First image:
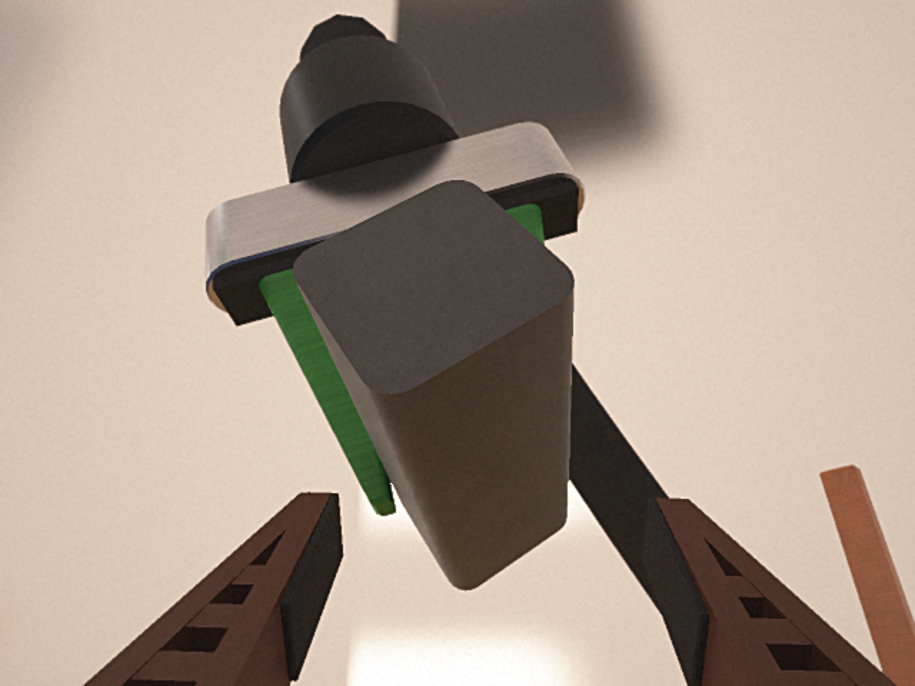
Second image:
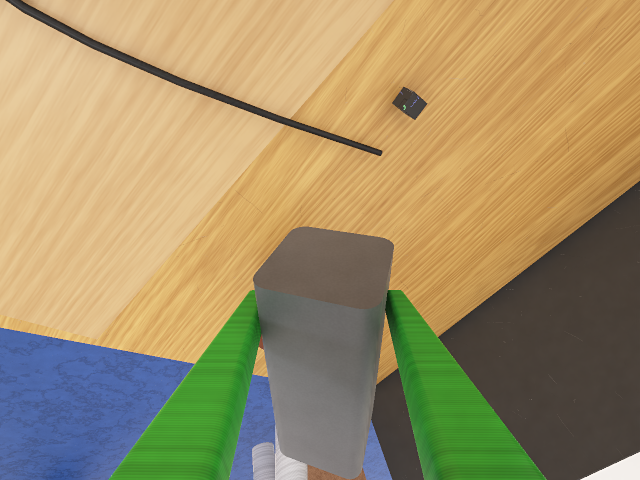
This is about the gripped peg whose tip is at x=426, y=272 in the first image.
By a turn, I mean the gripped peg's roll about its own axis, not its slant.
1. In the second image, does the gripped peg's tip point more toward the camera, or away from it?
away
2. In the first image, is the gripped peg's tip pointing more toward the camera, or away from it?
toward
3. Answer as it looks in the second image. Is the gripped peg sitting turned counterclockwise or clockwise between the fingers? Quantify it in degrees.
clockwise, 17 degrees
